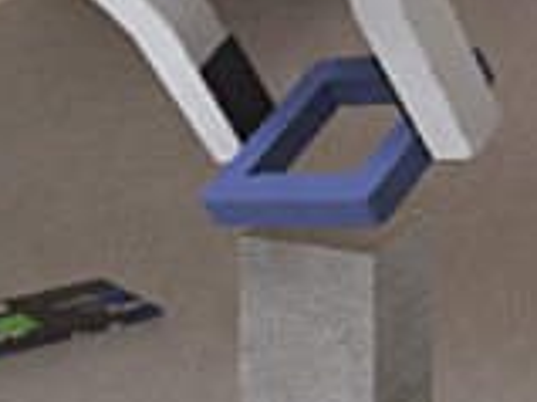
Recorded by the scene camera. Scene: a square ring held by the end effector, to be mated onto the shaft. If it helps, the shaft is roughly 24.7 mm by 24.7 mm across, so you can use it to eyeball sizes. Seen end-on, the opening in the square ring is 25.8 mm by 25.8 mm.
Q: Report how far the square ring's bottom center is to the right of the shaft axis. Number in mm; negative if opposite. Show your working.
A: Bottom at (355, 151), shaft at (337, 224)
Gap along the axis ≈ 12.5 mm
Pushed straight on, it lands at (356, 223)
Its miss has a component of 18.8 px right
Scale that way ≈ 5.86 px/mm
Offset = 18.8 / 5.86 = 3.2 mm
Answer: 3.2

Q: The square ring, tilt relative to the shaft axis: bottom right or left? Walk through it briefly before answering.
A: Bottom at (355, 151)
10 mm back along its center line: (329, 105)
If it were straight, that would be at (355, 94)
The difference has a component of 26.3 px left
At about 5.93 px/mm, that's 26.3 / 5.93 = 4.4 mm
Its upper end leans asin(4.4 / 10) = 26° that way, so its bottom points right
Answer: Right

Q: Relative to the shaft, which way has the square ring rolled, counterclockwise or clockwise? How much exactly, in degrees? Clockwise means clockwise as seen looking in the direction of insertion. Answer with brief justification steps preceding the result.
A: Across its bottom, its midline runs from (294, 228) to (413, 80)
Matched to the shaft, that would run from (316, 226) to (392, 83)
So it's rolled about 14° clockwise
Answer: Clockwise, 14°

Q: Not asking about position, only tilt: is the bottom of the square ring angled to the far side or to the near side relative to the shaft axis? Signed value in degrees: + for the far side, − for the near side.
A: 16
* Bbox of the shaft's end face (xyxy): [238, 197, 432, 254]
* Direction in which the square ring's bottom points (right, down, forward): [0.44, 0.81, 0.38]
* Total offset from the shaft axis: 3.3 mm
